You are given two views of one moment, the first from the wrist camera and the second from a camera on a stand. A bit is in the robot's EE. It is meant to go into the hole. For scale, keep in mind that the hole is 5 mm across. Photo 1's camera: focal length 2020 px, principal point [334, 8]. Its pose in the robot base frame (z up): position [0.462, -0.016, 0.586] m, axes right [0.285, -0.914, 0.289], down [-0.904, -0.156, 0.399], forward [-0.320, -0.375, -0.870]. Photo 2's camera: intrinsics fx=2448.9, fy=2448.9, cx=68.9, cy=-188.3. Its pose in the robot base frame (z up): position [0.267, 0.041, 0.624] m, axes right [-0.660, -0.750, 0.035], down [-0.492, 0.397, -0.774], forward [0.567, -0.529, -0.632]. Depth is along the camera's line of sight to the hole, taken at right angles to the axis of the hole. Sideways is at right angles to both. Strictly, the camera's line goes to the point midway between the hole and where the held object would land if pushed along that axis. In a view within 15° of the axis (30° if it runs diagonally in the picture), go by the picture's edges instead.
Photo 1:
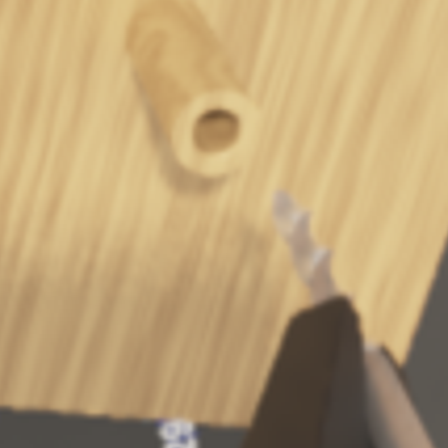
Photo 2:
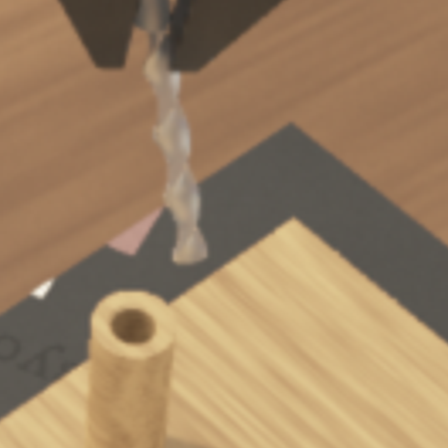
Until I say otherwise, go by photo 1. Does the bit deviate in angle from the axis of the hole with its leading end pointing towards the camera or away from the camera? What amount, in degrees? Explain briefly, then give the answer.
Leading end at [287, 203]
30 mm back along its center line: [352, 340]
If it were straight, that would be at [384, 381]
The difference has a component of 48.2 px towards the camera
At about 9.78 px/mm, that's 48.2 / 9.78 = 4.9 mm
Its rear end leans asin(4.9 / 30) = 9° that way, so its leading end points away from the camera
Final answer: 9° away
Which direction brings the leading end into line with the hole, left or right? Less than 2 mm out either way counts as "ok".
left
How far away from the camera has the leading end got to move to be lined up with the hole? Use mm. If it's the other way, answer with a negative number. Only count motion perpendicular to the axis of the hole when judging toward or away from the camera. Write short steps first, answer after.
Photo 1: leading end at [287, 203], hole at [217, 133]
Photo 2: leading end at [190, 256], hole at [134, 324]
Let g be the gap along the axis, d the offset away from photo 1's camera, and s the offset to the right in photo 1
s ≈ 2.7 mm
In photo 1 it looks 9.0 mm out along the axis: 0.51 g + 0.86 d - 0.01 s = 9.0
In photo 2 it looks 7.5 mm out along the axis: 0.63 g - 0.04 d + 0.77 s = 7.5
Solving: g = 8.9 mm, d = 5.2 mm
Final answer: -5.2
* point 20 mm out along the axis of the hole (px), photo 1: [271, 235]
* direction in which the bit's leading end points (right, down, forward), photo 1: [-0.20, -0.28, 0.94]
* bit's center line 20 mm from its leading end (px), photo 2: [170, 127]
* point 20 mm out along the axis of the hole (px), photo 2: [144, 198]
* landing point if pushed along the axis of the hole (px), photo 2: [184, 311]
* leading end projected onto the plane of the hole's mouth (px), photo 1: [263, 160]
